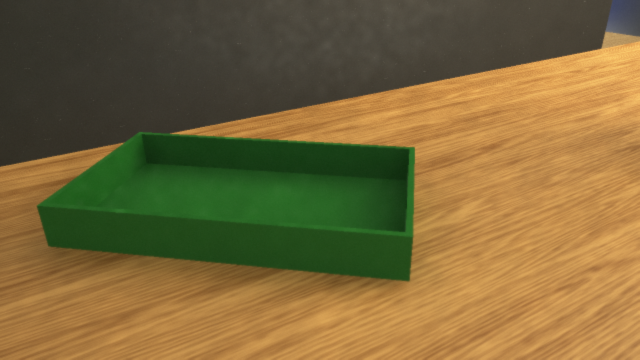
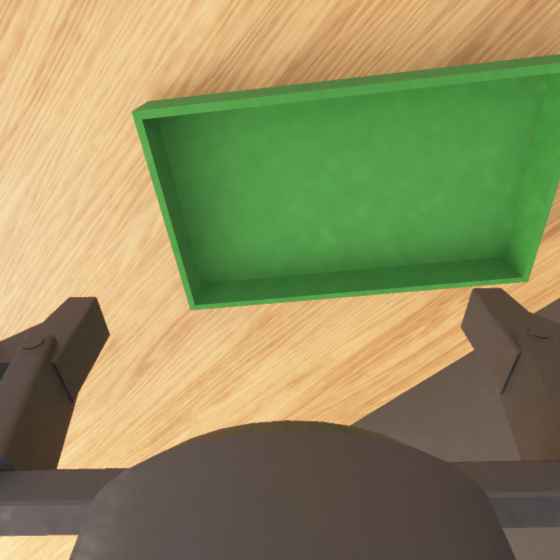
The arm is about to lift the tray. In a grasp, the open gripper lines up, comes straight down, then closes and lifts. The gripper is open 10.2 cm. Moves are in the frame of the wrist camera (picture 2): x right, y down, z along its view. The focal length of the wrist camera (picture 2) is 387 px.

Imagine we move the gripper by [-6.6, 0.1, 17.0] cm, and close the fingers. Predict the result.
A finger hits the tray on the way in.

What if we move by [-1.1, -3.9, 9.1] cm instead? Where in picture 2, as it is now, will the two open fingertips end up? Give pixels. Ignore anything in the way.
[162, 225] and [359, 220]

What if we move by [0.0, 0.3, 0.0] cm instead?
[103, 328] and [466, 320]

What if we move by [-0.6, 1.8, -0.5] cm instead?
[72, 384] and [450, 376]

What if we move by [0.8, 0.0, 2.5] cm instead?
[159, 310] and [454, 303]

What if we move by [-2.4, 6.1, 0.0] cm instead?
[19, 531] and [381, 525]

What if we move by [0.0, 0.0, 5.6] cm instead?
[163, 304] and [402, 299]
